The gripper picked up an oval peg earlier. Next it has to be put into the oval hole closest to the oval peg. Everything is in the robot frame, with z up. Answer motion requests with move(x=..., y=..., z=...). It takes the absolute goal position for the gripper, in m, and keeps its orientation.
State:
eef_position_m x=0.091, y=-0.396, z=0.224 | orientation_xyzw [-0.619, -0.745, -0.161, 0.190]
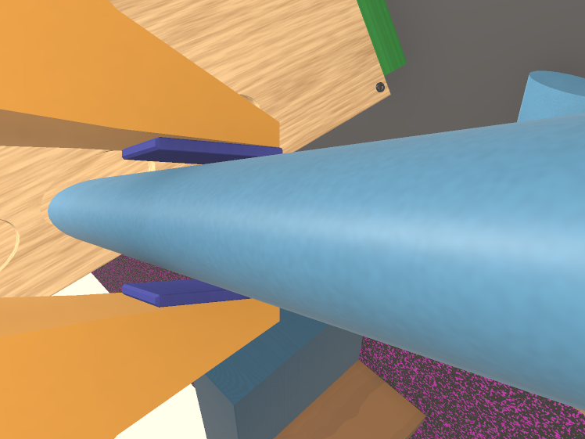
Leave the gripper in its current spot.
move(x=0.091, y=-0.396, z=0.224)
